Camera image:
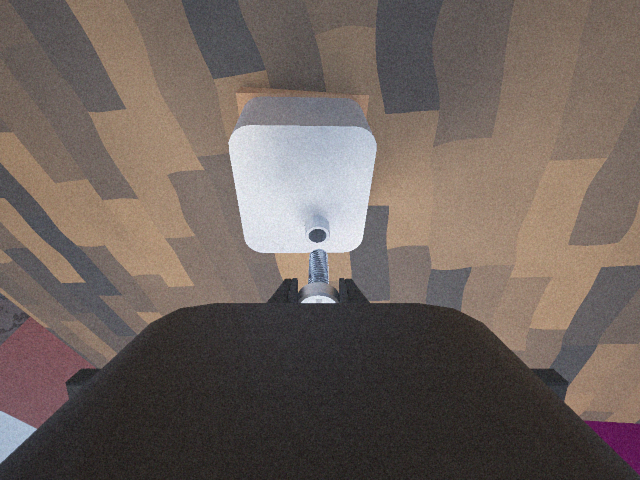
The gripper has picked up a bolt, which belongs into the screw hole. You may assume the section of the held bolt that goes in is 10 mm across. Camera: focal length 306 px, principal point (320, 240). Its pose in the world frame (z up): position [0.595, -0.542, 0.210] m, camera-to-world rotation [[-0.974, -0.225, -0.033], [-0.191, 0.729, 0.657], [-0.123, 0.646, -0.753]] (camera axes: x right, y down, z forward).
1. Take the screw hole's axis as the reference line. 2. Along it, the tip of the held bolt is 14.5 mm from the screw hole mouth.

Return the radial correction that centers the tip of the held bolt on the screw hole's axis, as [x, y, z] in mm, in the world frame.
[0.3, -1.3, 0.0]

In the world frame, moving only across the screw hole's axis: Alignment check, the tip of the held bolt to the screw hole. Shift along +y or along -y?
-y

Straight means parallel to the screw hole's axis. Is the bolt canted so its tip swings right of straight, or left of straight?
Right

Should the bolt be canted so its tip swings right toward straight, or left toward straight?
Left

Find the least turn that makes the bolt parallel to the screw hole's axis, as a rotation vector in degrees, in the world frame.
[-4, -3, -1]

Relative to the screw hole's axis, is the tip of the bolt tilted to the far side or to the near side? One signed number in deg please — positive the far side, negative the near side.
5

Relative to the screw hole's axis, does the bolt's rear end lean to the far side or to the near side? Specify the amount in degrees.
5 degrees to the near side
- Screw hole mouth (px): (317, 235)
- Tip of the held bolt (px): (318, 255)
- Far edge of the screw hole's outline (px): (317, 242)
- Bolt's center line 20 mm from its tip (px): (318, 282)
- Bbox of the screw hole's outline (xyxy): [308, 228, 326, 242]
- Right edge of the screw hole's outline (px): (326, 235)
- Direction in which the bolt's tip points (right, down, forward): [0.00, -0.59, 0.81]
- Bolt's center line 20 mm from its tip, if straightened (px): (320, 284)
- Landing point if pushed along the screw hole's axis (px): (317, 237)
